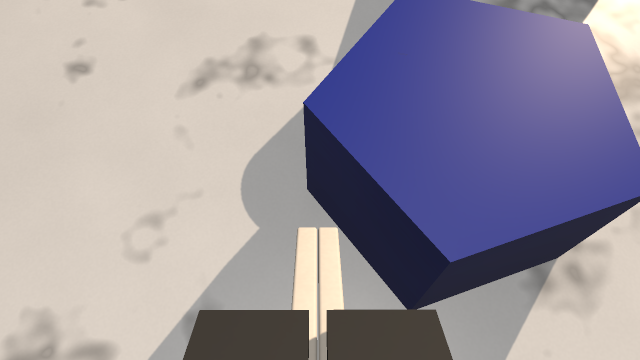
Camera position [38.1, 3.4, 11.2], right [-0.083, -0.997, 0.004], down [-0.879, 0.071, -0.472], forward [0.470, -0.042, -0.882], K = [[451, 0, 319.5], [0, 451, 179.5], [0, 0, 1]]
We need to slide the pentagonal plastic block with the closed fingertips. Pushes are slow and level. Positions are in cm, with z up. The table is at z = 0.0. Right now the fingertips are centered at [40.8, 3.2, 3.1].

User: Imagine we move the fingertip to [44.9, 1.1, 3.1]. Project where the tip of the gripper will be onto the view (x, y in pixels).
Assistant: [394, 82]

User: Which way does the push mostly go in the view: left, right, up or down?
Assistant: up

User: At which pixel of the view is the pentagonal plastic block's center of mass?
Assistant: [453, 150]

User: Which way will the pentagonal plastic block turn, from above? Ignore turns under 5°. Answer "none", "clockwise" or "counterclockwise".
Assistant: clockwise

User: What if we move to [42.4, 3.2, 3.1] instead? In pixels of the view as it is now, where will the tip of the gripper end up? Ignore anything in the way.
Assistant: [311, 183]

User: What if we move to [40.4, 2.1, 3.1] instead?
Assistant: [378, 274]

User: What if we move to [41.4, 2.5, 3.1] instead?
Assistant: [348, 224]

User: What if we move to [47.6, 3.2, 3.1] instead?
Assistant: [296, 5]
